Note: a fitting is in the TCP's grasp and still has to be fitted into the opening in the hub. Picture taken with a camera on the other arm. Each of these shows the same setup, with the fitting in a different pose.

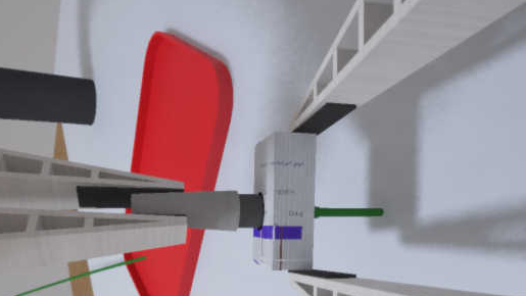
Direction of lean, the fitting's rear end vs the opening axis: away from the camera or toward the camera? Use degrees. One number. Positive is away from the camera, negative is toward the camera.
0
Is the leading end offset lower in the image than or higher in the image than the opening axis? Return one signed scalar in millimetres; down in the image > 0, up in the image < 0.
0.0
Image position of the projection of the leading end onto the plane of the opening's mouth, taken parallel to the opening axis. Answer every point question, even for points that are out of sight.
[259, 211]
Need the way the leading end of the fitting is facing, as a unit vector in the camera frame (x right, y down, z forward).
[0.98, 0.00, 0.21]

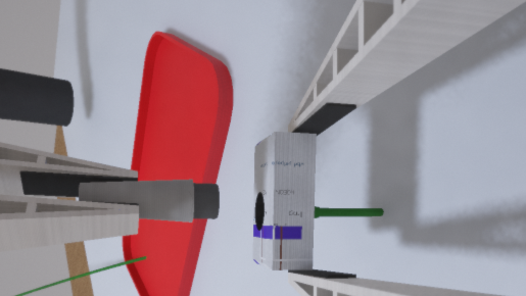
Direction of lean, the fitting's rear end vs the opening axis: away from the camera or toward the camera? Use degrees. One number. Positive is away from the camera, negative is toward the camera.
0
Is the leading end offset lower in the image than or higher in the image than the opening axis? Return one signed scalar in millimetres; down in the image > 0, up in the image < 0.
-3.1
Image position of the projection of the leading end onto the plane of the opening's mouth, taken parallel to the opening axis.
[261, 202]
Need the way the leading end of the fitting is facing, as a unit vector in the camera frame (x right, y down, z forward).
[0.98, 0.00, 0.21]

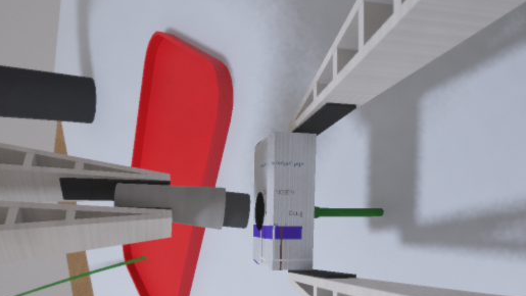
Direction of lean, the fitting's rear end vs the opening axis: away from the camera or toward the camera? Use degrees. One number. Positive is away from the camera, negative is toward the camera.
5
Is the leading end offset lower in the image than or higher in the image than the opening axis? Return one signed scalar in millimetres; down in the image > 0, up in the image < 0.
0.0
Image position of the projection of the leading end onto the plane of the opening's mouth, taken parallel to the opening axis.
[262, 211]
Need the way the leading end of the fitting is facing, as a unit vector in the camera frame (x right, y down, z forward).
[0.99, 0.08, 0.13]

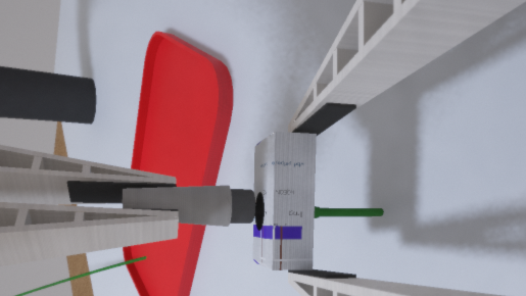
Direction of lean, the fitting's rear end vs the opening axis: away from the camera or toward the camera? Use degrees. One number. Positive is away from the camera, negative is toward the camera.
0
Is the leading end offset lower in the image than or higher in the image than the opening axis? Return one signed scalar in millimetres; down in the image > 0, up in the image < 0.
-1.6
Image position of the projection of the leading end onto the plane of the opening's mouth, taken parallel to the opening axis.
[259, 206]
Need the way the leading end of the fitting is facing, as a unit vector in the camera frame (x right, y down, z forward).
[0.98, 0.00, 0.21]

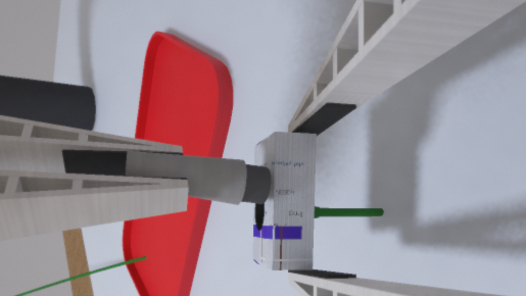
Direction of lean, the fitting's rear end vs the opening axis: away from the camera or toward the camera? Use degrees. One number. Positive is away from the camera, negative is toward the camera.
-3
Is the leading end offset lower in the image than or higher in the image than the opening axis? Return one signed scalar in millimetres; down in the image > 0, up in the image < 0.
-8.6
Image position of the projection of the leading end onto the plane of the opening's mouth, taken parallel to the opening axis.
[269, 185]
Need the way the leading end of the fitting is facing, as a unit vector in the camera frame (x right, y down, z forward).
[0.96, 0.08, 0.27]

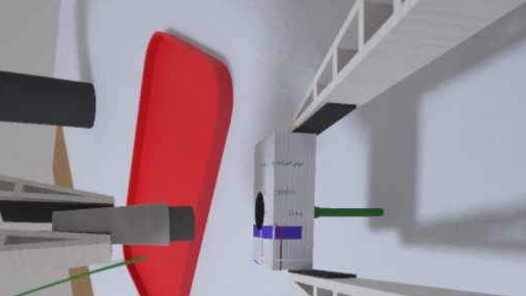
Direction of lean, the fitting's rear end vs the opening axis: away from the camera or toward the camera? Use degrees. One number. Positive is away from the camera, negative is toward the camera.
-3
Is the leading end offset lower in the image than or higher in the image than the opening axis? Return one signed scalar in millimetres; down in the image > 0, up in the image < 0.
4.5
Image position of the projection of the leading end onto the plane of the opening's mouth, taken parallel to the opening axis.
[260, 224]
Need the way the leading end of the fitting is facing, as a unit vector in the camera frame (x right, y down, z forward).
[0.97, -0.05, 0.25]
